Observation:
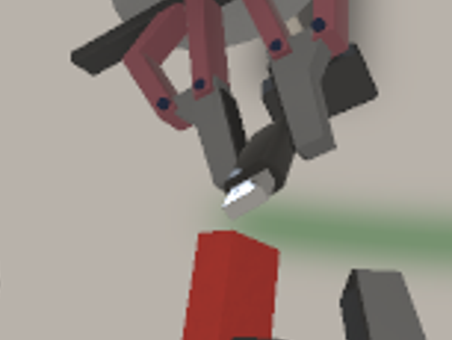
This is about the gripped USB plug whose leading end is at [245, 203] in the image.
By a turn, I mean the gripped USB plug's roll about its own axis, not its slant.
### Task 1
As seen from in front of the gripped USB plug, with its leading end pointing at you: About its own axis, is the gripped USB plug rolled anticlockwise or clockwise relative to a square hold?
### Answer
anticlockwise
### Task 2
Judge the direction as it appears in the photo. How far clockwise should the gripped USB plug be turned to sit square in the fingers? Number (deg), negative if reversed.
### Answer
6.0
